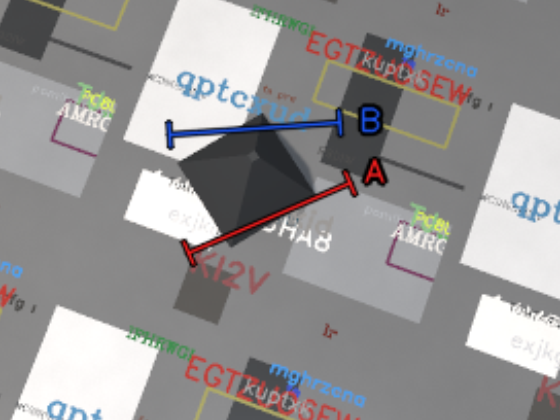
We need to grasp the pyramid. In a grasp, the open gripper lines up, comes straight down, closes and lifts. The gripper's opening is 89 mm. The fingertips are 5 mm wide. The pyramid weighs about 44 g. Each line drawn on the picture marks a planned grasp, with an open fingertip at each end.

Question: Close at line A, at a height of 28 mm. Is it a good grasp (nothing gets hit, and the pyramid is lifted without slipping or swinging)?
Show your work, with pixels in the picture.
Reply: Open fingertips: [188, 252] and [349, 183]
Way in: clear.
Between the pads: nothing. They close 13 mm to the side of it.
Answer: No
